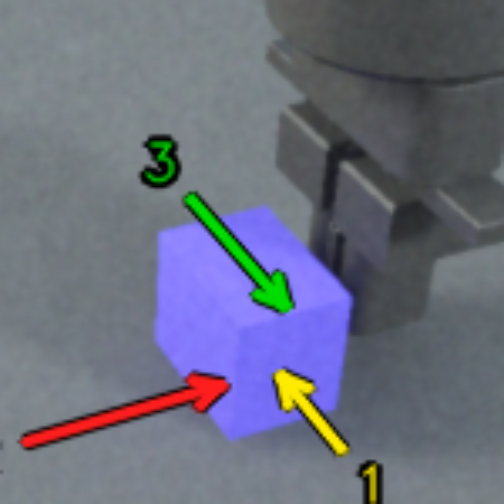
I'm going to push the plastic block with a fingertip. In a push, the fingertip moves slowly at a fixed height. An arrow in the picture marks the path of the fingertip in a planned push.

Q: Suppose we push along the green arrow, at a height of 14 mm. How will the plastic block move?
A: It slides, and turns clockwise by about 30° (seen from above).
